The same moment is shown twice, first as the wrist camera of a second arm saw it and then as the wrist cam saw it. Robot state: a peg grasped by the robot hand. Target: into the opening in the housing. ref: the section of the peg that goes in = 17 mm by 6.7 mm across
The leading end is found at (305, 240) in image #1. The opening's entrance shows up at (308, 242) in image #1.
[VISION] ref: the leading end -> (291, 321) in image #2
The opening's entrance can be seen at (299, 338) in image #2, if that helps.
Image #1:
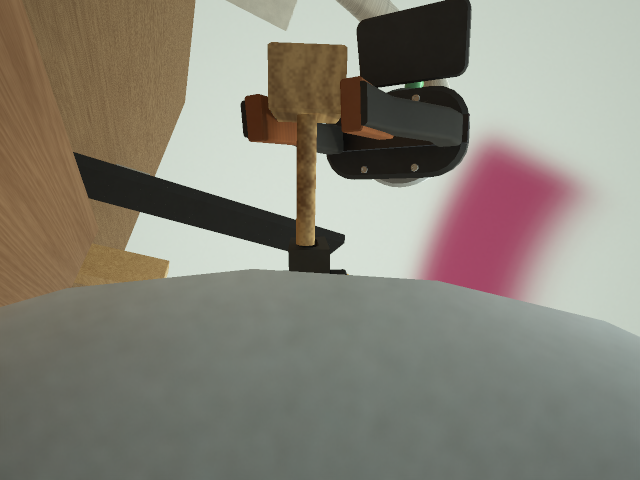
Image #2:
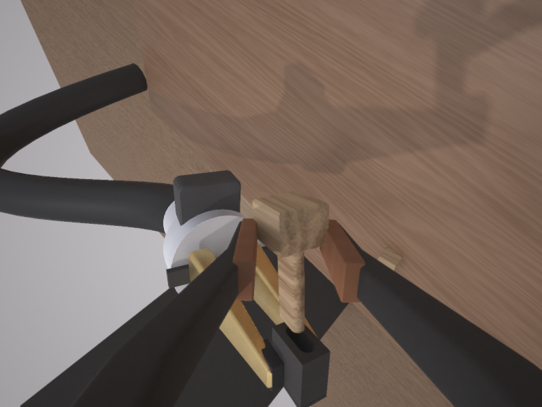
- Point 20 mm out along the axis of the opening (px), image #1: (307, 192)
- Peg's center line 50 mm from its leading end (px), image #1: (307, 97)
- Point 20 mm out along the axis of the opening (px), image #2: (301, 302)
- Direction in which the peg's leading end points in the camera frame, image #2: [0.05, 0.95, 0.31]
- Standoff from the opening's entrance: 2.7 mm
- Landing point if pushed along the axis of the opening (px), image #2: (291, 325)
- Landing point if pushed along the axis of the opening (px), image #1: (305, 247)
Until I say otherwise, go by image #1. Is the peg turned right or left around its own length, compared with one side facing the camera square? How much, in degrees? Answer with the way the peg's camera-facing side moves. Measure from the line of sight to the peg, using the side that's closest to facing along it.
Left, 0.2°
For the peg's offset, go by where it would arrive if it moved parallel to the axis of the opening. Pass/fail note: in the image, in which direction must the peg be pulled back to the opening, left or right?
Right
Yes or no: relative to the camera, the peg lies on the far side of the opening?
No
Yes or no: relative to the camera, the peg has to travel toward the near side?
No
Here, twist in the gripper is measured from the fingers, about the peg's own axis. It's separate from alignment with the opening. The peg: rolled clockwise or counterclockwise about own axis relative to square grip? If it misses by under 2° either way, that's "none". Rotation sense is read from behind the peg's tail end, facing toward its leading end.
Counterclockwise
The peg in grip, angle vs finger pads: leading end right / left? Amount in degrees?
Left, 3.5°
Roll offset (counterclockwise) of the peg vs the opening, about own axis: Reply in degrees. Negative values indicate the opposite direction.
-1.1
